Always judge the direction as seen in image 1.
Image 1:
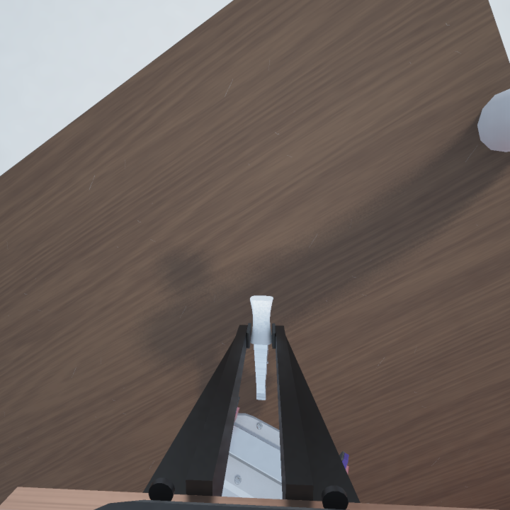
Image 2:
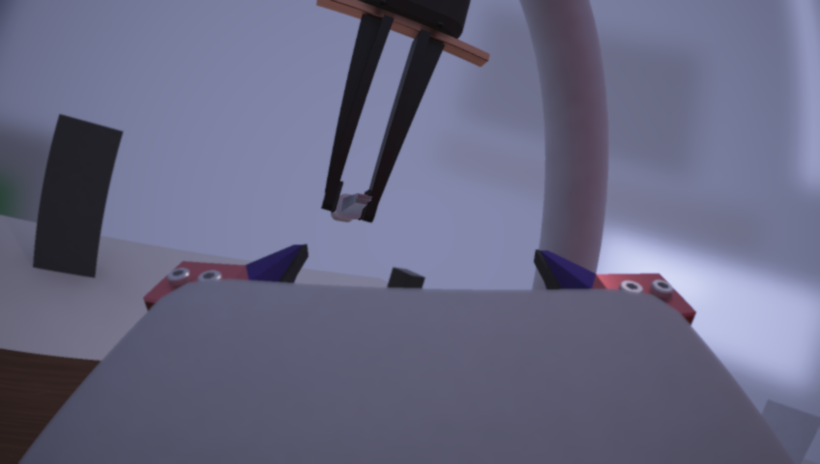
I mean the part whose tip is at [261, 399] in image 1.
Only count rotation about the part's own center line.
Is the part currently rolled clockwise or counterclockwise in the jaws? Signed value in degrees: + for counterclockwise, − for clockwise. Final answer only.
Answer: -7
